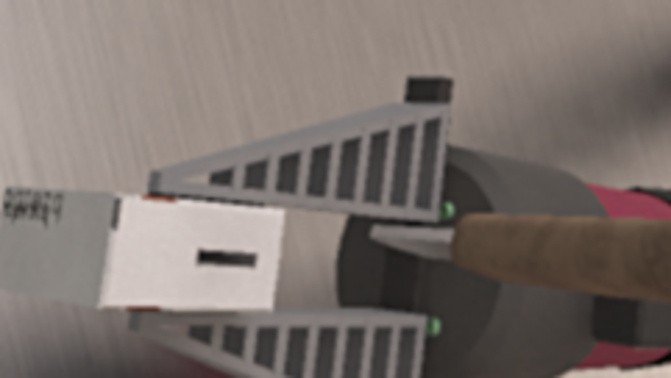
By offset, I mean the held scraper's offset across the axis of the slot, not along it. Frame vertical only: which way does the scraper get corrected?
Toward the bottom

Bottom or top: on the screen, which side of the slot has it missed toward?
top

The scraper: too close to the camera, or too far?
Too far

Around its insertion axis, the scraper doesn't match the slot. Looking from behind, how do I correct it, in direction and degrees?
Counter-clockwise by 14.6°

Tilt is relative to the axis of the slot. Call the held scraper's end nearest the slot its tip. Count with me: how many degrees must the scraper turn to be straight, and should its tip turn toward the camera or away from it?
13.3 degrees, toward the camera.

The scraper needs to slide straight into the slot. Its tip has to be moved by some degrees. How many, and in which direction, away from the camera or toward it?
13.3 degrees, toward the camera.

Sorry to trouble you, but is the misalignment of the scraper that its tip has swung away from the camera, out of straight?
Yes
